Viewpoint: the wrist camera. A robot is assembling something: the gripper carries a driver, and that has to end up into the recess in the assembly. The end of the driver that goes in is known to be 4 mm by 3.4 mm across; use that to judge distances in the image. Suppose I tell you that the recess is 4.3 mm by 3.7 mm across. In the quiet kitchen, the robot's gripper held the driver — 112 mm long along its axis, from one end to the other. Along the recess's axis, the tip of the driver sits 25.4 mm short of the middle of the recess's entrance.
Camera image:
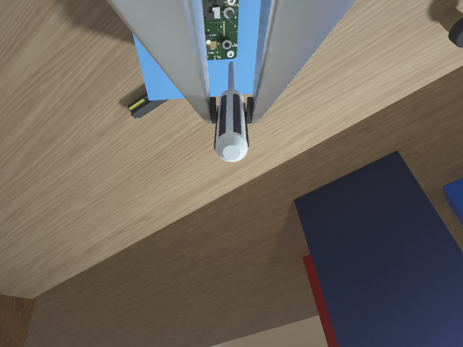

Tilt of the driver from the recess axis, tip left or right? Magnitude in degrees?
Right, 4°
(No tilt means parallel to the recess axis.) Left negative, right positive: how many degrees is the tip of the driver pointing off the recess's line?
4°
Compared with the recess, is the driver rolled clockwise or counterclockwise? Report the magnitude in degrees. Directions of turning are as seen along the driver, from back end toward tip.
Can't tell exactly from this view: probably between 9° clockwise and 36° counterclockwise. A closer look or another angle would help.
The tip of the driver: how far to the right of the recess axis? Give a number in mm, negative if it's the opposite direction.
0
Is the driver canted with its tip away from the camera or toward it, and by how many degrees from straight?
Tip away from the camera, 16°
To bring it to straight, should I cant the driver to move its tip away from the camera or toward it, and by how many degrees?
Tip toward the camera, 16°
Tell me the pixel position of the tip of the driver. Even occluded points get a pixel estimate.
(231, 64)
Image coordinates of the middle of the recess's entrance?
(227, 44)
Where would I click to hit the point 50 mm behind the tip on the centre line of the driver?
(231, 91)
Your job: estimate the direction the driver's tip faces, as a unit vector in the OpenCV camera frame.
[0.00, -0.60, 0.80]
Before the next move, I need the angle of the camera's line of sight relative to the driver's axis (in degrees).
17°
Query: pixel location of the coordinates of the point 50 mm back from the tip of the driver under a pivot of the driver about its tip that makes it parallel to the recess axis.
(242, 111)
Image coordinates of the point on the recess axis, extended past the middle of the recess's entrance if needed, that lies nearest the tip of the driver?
(231, 64)
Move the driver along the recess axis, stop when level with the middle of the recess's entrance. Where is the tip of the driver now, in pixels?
(227, 45)
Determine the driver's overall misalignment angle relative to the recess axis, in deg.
17°
